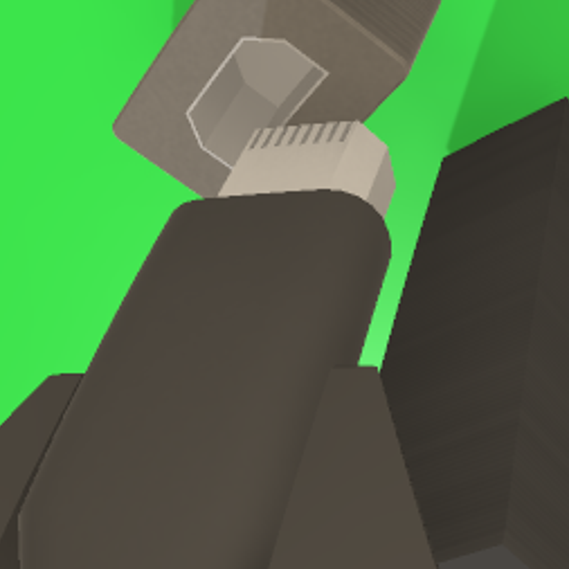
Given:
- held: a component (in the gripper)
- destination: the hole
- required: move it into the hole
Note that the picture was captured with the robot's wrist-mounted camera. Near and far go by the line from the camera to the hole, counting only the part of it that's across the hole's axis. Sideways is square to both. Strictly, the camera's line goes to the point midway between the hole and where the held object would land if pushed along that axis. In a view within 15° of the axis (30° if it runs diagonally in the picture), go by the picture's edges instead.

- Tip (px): (315, 156)
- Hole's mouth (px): (248, 101)
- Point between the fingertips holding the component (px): (213, 390)
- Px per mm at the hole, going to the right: 9.4
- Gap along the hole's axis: 1.0 mm
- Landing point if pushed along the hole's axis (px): (318, 151)
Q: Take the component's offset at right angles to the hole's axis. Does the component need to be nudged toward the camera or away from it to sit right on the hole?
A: Toward it
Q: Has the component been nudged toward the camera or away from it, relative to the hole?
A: Away from it
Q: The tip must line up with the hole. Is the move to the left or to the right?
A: Left
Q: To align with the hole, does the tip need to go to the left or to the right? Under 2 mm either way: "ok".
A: Left
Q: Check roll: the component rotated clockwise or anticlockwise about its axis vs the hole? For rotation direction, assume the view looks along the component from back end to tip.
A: Clockwise
